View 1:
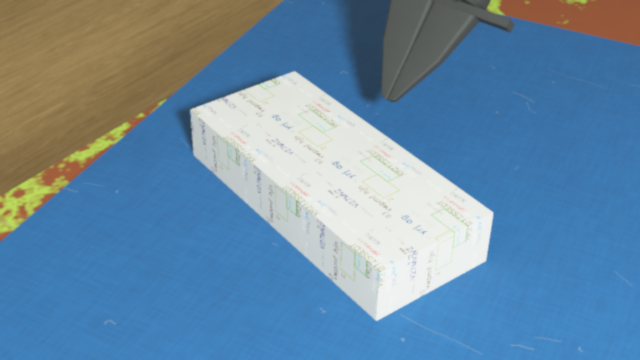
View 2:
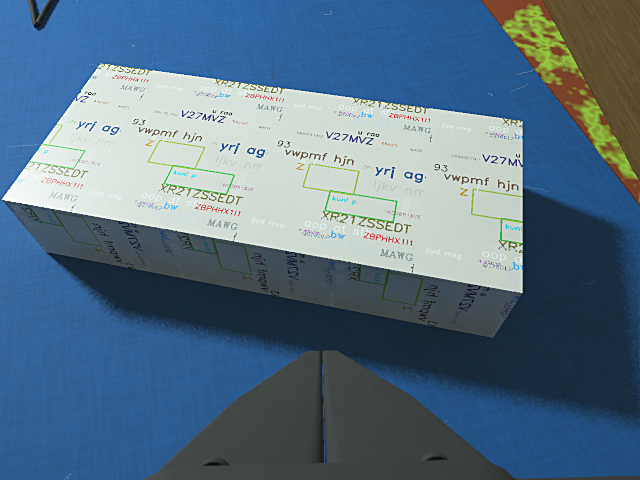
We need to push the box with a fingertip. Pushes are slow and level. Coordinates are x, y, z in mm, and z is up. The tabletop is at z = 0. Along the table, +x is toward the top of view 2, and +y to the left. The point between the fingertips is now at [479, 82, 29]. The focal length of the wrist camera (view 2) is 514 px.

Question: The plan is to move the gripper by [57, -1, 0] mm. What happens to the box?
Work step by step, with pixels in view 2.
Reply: The push goes from [322, 357] to [325, 204].
In view 2, it goes mostly up.
The center of mass is at [278, 187]. Projected to the push's height, it's at [276, 166].
The push's line passes right of the center of mass.
Pushing up, right of the center of mass, turns it counterclockwise.
Answer: It slides, and turns counterclockwise by about 10° (seen from above).

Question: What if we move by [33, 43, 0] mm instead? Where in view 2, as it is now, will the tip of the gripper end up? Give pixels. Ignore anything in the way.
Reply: [191, 264]

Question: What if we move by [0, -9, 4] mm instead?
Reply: [352, 353]
